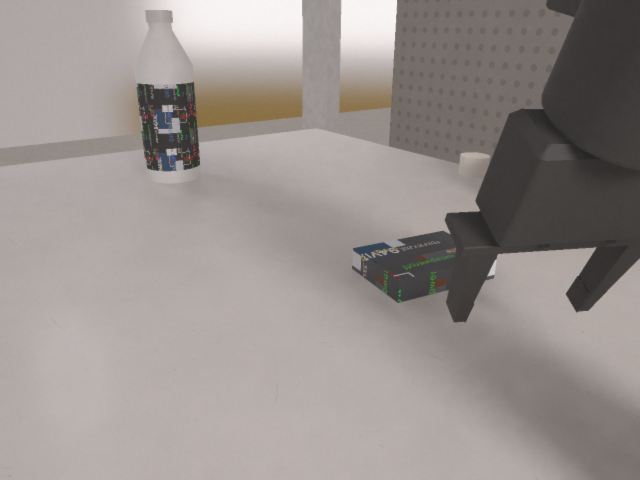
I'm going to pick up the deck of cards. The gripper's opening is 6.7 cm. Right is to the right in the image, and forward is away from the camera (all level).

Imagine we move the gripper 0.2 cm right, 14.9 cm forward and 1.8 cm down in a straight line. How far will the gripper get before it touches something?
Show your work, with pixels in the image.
Path of the gripper's tip: (517, 307) to (455, 240)
Height above the table: 3.1 cm to 1.3 cm
After 8.8 cm, a finger hits the deck of cards at (432, 272).
Answer: About 8.8 cm
